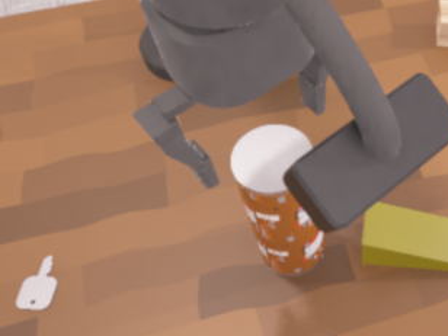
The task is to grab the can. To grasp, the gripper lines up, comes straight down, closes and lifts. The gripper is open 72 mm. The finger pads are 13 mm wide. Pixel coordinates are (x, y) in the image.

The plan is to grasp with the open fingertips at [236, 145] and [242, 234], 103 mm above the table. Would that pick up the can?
No.
